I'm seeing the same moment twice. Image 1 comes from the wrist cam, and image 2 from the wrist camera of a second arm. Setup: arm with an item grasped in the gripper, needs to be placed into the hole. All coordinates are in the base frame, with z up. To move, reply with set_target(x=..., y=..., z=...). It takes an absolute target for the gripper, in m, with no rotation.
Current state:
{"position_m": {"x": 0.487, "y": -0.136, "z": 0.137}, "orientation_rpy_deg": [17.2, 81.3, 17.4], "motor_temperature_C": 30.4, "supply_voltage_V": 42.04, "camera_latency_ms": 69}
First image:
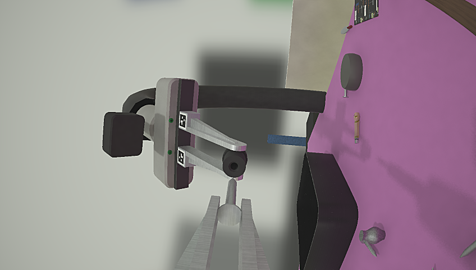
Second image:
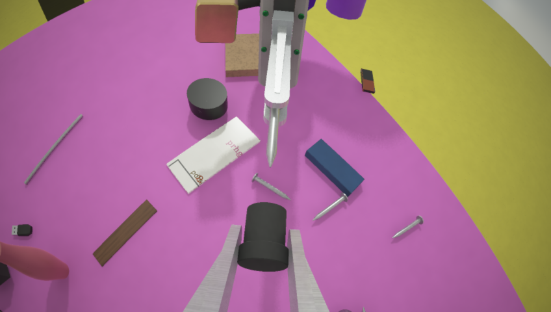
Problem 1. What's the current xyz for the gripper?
{"x": 0.487, "y": -0.136, "z": 0.137}

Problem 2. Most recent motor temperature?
30.4 C

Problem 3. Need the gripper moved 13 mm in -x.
set_target(x=0.474, y=-0.136, z=0.137)
